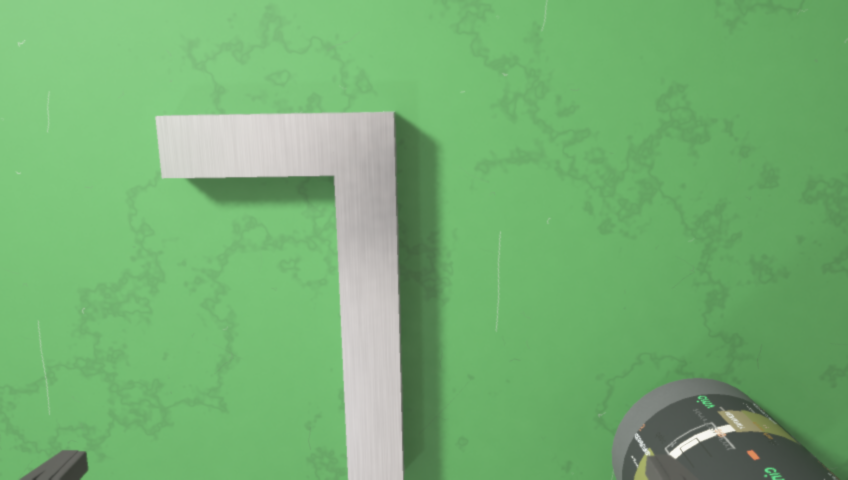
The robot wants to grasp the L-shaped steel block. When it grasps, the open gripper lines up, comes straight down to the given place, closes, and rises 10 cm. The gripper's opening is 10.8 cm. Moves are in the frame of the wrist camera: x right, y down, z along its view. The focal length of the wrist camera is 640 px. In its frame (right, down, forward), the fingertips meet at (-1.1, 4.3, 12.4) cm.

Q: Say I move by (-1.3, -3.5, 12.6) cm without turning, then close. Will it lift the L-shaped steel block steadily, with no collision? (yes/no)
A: yes

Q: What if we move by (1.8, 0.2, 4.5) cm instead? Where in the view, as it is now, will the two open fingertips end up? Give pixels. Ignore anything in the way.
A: (245, 407) and (652, 410)

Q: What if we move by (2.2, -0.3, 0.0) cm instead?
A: (199, 445) and (755, 450)

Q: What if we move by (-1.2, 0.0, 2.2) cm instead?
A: (85, 426) and (557, 430)

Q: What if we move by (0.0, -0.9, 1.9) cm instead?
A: (133, 388) and (615, 392)

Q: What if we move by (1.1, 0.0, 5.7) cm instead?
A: (233, 390) and (614, 393)

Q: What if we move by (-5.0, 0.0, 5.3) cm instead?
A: (7, 394) and (398, 397)
